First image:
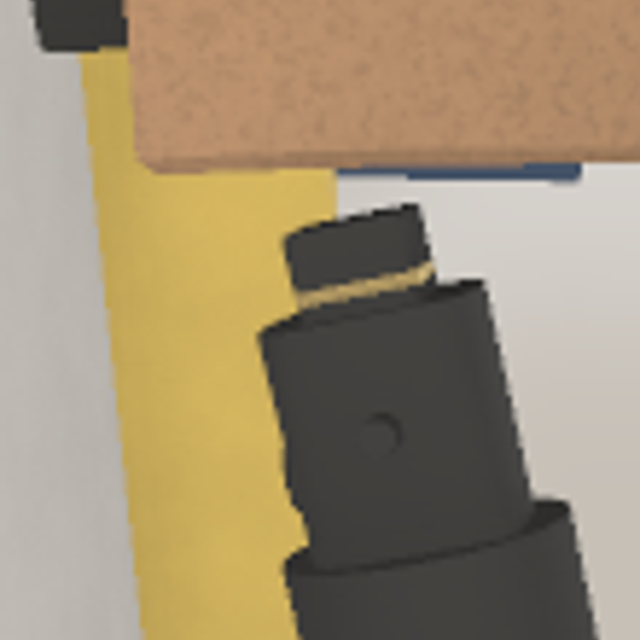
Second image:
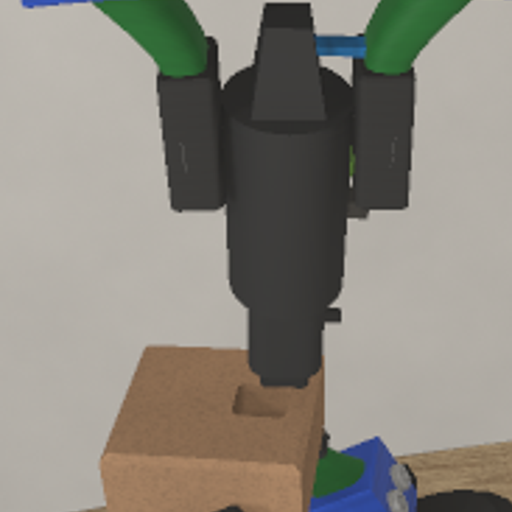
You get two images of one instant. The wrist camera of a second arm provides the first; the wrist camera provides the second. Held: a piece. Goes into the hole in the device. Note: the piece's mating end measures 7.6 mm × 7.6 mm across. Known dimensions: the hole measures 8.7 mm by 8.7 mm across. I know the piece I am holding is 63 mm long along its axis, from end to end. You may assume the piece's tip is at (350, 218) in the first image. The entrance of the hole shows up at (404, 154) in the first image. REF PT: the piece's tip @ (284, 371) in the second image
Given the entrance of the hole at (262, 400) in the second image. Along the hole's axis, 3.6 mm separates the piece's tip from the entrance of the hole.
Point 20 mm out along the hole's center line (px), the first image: (414, 468)
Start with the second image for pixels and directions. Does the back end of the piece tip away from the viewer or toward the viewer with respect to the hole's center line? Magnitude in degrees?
11.5° toward
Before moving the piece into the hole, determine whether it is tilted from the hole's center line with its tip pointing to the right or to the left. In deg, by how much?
1.6° left
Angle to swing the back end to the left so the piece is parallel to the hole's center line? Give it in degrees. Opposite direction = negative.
1.6
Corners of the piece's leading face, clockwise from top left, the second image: (260, 354), (308, 354), (309, 389), (259, 388)
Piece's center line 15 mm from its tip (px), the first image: (407, 456)
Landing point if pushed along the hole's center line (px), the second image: (284, 389)
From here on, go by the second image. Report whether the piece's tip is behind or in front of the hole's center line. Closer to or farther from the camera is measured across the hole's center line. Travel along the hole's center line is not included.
Behind
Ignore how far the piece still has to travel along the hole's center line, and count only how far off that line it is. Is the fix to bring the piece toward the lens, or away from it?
Toward the lens, 2.7 mm.
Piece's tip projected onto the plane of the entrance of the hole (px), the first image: (348, 161)
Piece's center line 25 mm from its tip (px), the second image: (286, 251)
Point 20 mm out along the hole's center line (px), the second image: (256, 292)
